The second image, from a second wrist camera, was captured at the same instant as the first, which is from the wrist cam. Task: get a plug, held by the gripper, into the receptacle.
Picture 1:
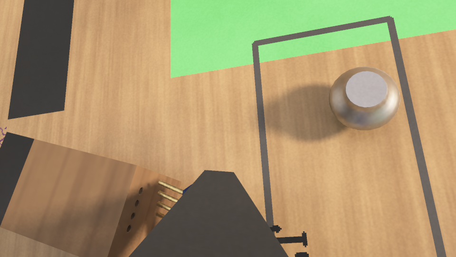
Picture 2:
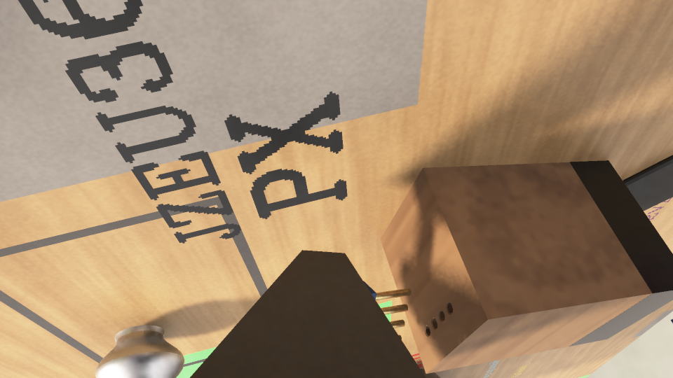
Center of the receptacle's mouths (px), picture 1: (135, 209)
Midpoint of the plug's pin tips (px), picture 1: (158, 198)
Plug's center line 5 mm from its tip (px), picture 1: (172, 204)
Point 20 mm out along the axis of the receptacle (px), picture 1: (200, 229)
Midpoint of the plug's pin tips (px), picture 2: (404, 315)
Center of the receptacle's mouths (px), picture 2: (437, 320)
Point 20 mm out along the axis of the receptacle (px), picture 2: (338, 335)
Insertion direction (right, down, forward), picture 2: [0.94, -0.05, 0.34]
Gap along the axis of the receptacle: 4.0 mm
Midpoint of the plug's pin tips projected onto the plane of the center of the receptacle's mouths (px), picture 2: (422, 312)
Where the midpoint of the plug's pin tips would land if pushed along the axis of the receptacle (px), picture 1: (146, 194)
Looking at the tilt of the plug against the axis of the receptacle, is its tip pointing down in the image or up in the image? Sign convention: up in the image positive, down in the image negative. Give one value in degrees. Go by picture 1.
7
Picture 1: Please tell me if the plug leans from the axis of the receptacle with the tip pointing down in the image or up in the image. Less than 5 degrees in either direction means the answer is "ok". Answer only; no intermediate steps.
Up
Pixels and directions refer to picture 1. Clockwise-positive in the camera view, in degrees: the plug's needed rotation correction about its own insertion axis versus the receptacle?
33°
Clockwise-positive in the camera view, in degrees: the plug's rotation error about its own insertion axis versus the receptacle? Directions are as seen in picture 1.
-33°
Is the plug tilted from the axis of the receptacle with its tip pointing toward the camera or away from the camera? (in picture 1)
Away
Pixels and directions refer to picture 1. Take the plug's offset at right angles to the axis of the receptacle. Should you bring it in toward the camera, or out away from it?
In toward the camera
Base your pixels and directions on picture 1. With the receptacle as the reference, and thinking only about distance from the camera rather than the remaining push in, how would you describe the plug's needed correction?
Closer to the camera
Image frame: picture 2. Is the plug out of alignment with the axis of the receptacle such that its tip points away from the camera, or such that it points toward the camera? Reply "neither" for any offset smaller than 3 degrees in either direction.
Away
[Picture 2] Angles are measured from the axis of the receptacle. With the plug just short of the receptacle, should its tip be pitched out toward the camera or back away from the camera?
Out toward the camera
